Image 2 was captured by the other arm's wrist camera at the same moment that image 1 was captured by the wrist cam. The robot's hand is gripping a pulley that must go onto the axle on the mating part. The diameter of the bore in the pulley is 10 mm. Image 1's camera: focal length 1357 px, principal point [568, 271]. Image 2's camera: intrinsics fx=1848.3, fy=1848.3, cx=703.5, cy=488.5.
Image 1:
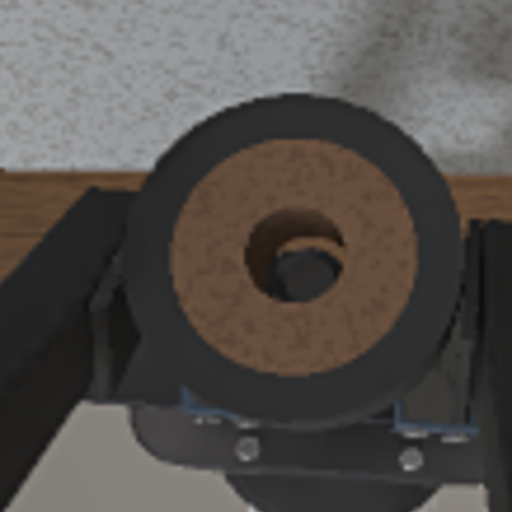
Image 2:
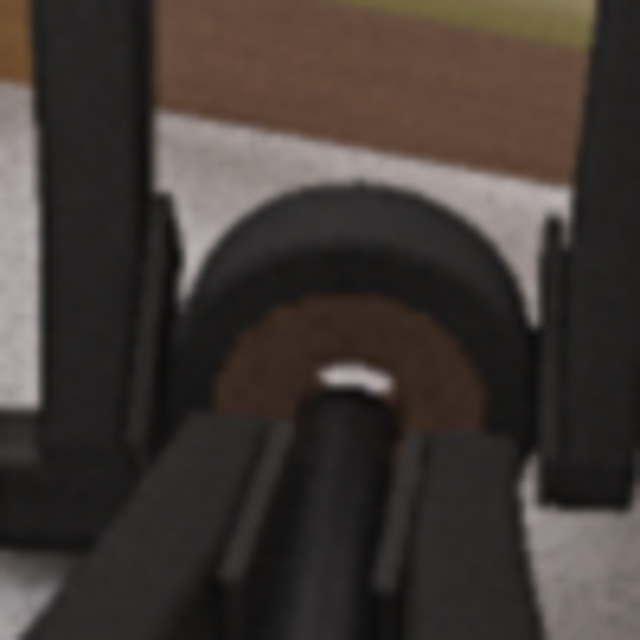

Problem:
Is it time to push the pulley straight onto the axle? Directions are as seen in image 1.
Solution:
Yes. It's lined up and straight, so push it straight on.
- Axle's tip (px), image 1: [310, 281]
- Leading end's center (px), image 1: [310, 279]
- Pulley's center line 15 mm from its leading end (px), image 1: [296, 256]
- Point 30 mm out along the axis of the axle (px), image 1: [278, 227]
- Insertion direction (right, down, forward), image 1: [-0.09, 0.17, 0.98]
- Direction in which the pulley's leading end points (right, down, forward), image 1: [-0.09, 0.17, 0.98]
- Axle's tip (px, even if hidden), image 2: [349, 417]
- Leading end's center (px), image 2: [351, 417]
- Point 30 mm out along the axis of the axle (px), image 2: [367, 291]
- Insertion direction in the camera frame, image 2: [0.11, 0.47, -0.87]
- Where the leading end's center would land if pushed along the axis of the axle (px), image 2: [351, 418]
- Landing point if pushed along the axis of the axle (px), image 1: [311, 280]
